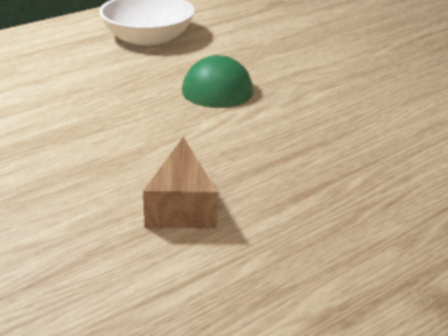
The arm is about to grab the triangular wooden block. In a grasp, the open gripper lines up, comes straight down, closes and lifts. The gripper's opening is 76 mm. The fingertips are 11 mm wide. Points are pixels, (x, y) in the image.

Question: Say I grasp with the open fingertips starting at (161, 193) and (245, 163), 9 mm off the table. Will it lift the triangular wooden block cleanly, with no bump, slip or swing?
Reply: No.
